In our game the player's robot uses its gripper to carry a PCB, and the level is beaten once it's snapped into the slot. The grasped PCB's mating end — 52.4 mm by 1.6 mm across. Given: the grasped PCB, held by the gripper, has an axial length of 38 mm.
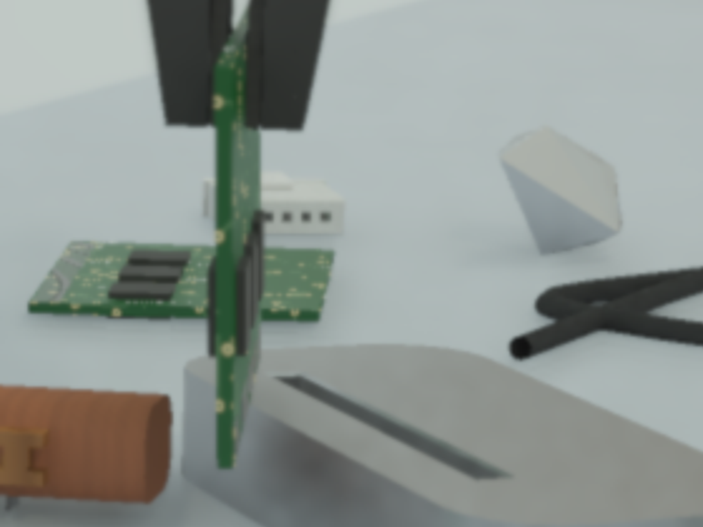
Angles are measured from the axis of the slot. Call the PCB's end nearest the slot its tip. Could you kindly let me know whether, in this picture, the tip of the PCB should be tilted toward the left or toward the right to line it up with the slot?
The tip should be tilted toward the left.
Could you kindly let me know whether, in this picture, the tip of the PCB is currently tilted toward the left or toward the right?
The tip is tilted toward the right.
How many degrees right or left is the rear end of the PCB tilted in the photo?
2° left.
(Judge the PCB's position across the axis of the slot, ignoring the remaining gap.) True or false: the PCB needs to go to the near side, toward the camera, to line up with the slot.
False
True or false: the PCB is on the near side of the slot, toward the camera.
True
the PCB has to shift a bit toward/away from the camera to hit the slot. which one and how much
away, 2.4 mm
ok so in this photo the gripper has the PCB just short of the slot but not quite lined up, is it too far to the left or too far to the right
too far to the left
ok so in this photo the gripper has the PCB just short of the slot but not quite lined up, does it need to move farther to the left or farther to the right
farther to the right
